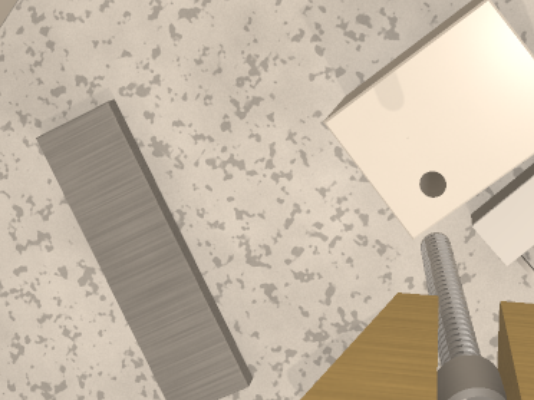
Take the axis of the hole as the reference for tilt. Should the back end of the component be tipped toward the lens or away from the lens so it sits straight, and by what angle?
Toward the lens, 6.3°

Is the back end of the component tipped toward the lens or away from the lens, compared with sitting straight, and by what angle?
Away from the lens, 6.3°

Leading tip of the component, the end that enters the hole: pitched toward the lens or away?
Toward the lens

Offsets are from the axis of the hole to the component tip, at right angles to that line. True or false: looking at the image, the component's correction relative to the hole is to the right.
False

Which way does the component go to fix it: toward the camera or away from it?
Toward the camera, 2.5 mm.

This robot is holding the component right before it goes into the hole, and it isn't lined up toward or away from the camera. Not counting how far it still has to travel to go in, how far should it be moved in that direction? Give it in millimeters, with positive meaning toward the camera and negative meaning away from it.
+2.5 mm

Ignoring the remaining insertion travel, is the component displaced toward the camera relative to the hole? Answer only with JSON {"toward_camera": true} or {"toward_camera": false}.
{"toward_camera": false}

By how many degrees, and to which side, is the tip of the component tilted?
10.0° to the left

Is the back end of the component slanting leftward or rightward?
It slants rightward.
